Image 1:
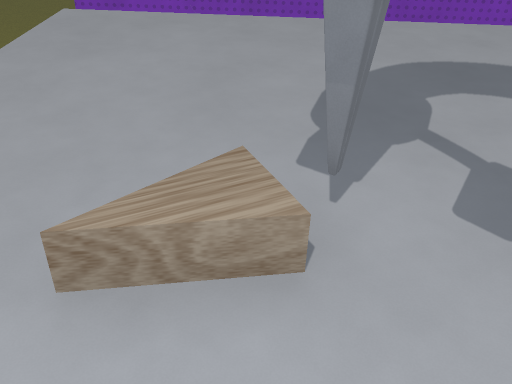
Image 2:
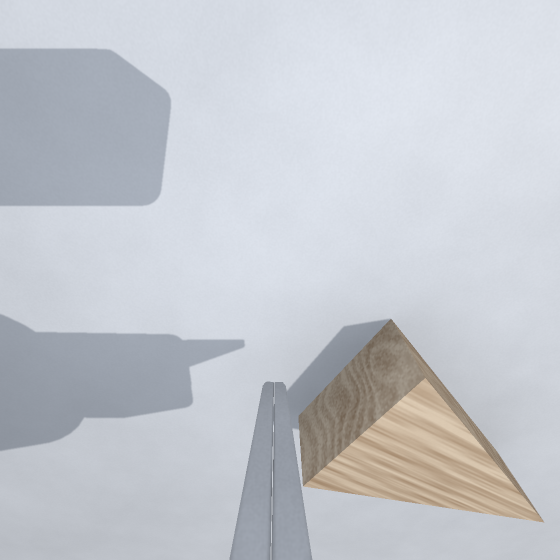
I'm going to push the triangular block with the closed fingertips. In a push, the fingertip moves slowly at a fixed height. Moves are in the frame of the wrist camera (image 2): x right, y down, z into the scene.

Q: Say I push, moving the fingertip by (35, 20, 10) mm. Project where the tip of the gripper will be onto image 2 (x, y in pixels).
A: (373, 432)

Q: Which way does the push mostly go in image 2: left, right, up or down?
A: right

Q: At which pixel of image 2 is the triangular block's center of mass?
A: (411, 432)

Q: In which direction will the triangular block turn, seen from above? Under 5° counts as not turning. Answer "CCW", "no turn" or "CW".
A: no turn

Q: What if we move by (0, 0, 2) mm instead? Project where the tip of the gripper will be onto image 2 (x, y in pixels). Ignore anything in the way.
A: (274, 383)

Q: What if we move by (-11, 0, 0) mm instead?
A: (238, 385)

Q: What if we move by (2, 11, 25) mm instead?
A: (280, 391)

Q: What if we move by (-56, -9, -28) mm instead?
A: (32, 389)

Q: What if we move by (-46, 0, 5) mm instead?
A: (138, 380)
